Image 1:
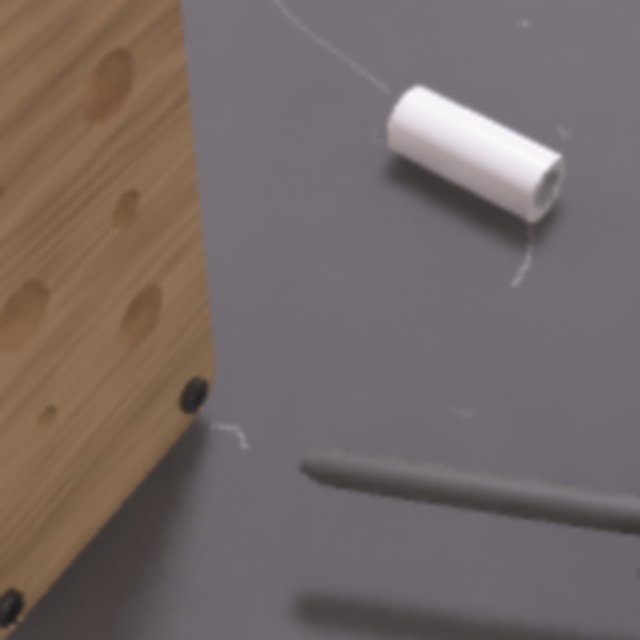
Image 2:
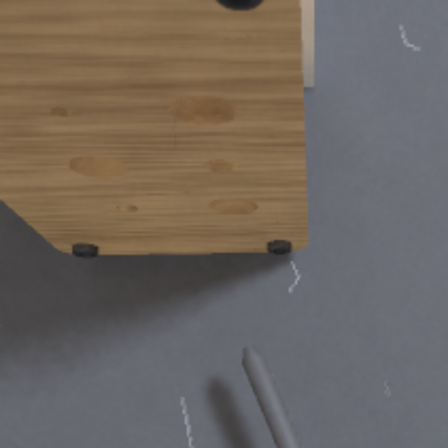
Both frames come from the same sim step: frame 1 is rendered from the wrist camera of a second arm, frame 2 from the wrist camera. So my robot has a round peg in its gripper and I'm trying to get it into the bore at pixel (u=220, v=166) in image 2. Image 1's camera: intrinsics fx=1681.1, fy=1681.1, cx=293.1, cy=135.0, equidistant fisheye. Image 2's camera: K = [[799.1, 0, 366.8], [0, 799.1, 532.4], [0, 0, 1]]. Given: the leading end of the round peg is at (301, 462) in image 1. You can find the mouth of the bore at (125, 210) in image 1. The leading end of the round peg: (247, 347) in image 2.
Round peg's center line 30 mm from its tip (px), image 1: (569, 505)
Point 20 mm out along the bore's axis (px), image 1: (288, 287)
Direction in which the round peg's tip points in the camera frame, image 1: [-0.98, -0.14, 0.17]
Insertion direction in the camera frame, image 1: [-0.84, -0.36, 0.41]
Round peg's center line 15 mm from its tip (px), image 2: (280, 424)
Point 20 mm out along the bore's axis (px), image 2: (227, 310)
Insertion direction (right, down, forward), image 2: [-0.03, -1.00, -0.07]
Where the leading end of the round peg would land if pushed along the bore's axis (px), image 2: (242, 231)
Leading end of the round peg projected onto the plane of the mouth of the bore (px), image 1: (153, 386)
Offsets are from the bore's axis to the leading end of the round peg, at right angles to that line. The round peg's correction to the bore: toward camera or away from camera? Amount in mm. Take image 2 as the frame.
Toward camera, 29.6 mm.
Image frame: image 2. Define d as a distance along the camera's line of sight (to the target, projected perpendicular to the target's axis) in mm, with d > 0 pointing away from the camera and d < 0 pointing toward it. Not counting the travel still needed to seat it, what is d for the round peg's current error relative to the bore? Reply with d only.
29.6
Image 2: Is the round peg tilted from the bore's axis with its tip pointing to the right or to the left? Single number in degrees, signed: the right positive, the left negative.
-20
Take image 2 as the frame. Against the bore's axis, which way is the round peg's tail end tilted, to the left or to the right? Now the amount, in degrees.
Right, 20°
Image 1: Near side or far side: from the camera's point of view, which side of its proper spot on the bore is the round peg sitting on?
Far side
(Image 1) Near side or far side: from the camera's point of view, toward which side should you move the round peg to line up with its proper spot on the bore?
Near side
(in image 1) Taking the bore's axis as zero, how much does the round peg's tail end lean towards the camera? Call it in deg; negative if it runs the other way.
-12
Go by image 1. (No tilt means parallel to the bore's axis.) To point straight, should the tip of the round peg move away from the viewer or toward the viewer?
away
